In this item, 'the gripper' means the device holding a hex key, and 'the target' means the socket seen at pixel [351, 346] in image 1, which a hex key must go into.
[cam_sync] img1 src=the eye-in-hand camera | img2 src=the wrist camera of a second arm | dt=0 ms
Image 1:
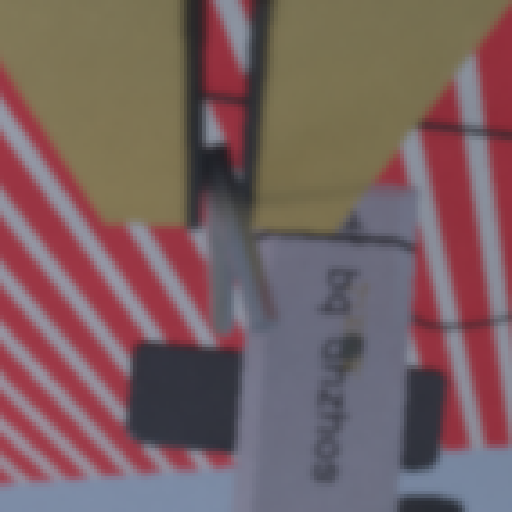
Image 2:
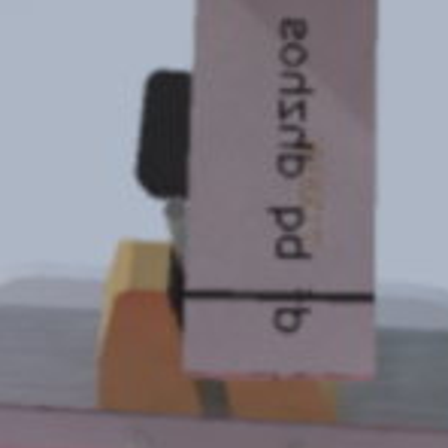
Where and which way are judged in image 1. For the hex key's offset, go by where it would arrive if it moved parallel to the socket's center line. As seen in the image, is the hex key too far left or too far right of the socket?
Too far left
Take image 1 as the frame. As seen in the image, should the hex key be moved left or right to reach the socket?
Right
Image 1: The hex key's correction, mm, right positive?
15.6 mm
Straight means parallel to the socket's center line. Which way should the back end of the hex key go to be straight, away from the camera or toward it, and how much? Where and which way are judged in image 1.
Toward the camera, 2 degrees.
